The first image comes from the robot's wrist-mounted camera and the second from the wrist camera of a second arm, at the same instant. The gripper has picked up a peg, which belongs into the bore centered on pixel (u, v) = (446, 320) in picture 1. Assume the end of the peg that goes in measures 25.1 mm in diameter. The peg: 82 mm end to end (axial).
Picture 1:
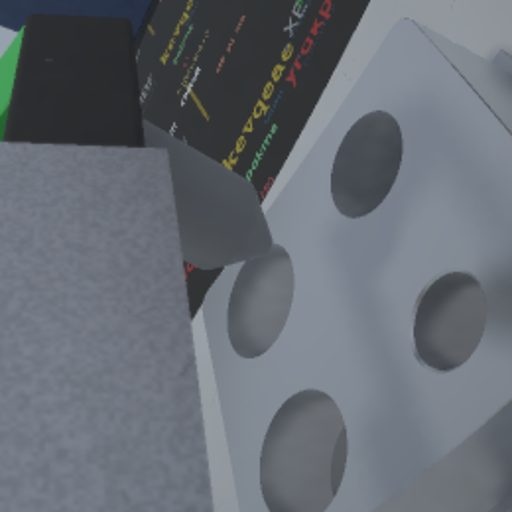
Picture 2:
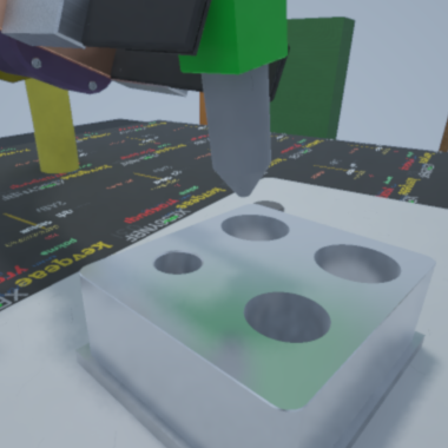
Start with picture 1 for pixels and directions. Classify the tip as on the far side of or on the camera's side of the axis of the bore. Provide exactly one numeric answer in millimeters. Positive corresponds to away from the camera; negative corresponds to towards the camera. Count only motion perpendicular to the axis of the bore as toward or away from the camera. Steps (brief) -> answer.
Picture 1: tip at [264, 245], bore at [446, 320]
Picture 2: tip at [244, 194], bore at [178, 261]
Let g be the gap along the axis, d the offset away from picture 1's camera, and s the offset downward in picture 1
s ≈ -6.6 mm
In picture 1 it looks 50.6 mm out along the axis: 0.69 g + 0.72 d + 0.02 s = 50.6
In picture 2 it looks 29.8 mm out along the axis: 0.88 g - 0.08 d + 0.46 s = 29.8
Solving: g = 40.2 mm, d = 31.9 mm
Final answer: +31.9
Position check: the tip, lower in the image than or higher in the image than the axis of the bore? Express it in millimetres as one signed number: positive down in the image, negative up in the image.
-6.6
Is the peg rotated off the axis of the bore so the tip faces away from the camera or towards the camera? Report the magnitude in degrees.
away, 7 degrees
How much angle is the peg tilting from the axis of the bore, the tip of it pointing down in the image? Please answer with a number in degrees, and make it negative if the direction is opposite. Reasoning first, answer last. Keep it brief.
Tip at [264, 245]
50 mm back along its center line: [109, 162]
If it were straight, that would be at [87, 192]
The difference has a component of 34.3 px up in the image
At about 4.3 px/mm, that's 34.3 / 4.3 = 8.0 mm
Its tail end leans asin(8.0 / 50) = 9° that way, so its tip points down in the image
Final answer: +9
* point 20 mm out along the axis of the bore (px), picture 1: [390, 307]
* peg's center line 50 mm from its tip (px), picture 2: [234, 76]
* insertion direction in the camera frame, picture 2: [-0.01, 0.90, 0.44]
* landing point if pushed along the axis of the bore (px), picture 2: [239, 271]
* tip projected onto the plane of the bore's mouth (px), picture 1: [377, 277]
